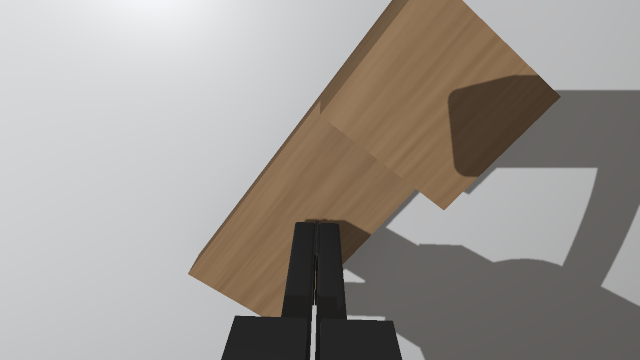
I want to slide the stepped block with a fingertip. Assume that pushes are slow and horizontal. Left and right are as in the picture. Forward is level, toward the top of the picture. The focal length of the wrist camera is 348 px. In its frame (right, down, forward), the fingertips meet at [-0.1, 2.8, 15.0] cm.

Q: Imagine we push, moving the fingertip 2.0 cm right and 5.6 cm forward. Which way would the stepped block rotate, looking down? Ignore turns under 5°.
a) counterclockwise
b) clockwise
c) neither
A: c

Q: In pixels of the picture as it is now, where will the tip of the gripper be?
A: [370, 116]

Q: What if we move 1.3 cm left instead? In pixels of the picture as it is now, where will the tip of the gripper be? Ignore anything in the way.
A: [285, 245]

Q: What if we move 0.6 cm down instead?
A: [316, 237]

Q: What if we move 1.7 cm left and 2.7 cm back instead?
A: [280, 294]

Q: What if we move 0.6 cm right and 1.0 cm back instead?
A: [329, 264]
